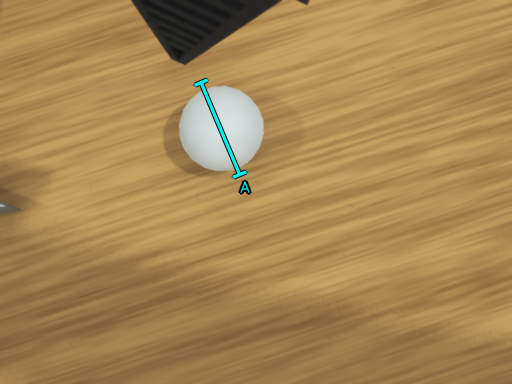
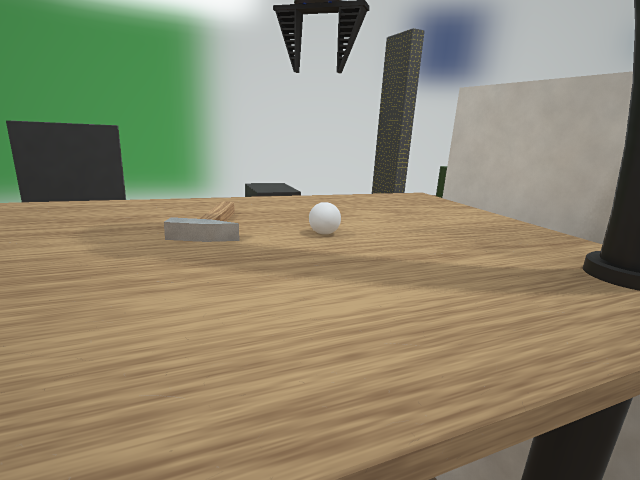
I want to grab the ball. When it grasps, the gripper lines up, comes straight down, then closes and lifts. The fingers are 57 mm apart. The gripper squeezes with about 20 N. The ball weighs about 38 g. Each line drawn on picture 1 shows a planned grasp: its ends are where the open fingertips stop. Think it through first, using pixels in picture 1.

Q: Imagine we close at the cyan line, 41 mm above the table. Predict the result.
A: Open fingertips: (201, 82) and (239, 174)
Way in: clear.
The fingers overlap it by 9 mm from their tips.
They meet a corner or a slope.
That's too steep for friction to hold.
Answer: It slips out of the fingers as they lift.
